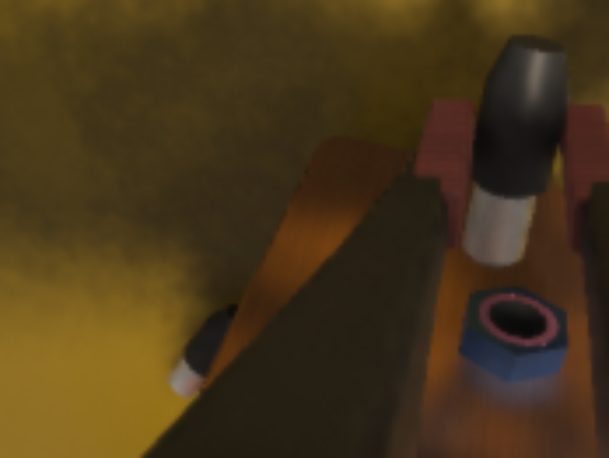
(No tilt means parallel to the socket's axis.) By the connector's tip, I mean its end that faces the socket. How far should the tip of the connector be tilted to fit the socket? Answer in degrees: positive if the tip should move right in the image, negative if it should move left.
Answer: -3°
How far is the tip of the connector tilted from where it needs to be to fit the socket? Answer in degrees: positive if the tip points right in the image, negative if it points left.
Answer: +3°
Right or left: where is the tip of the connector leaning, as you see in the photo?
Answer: right
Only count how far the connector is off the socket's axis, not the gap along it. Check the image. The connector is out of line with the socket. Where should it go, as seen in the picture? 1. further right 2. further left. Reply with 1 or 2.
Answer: 1
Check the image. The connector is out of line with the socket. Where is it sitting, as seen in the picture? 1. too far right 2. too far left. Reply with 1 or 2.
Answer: 2
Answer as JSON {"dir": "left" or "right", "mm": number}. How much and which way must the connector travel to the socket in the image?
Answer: {"dir": "right", "mm": 7.0}
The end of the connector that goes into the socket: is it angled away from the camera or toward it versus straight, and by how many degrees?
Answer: Toward the camera, 4°
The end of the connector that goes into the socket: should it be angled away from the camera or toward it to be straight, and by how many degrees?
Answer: Away from the camera, 4°
